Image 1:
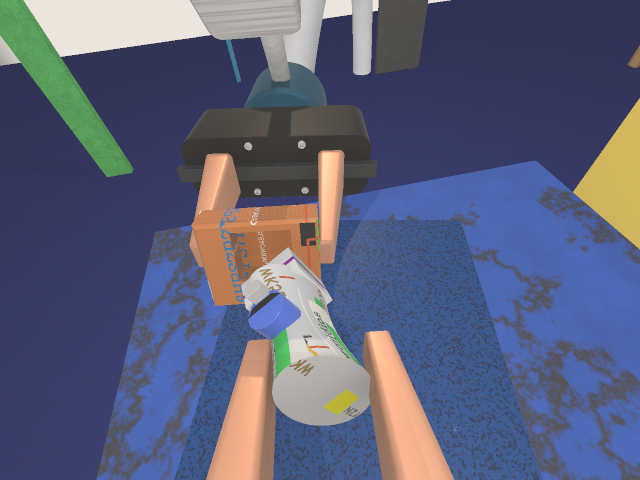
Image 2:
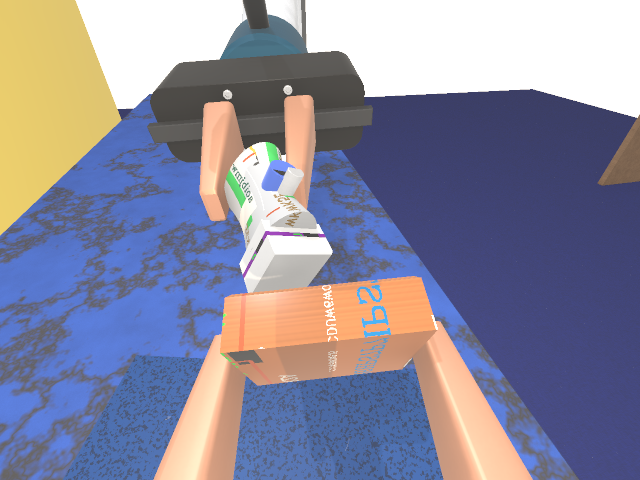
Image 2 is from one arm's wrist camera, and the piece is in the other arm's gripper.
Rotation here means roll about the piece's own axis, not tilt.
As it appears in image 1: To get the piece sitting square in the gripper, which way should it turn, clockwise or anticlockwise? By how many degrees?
Clockwise, 32°
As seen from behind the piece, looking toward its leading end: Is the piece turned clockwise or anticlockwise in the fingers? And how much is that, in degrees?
Anticlockwise, 32°
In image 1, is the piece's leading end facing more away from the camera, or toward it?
Away
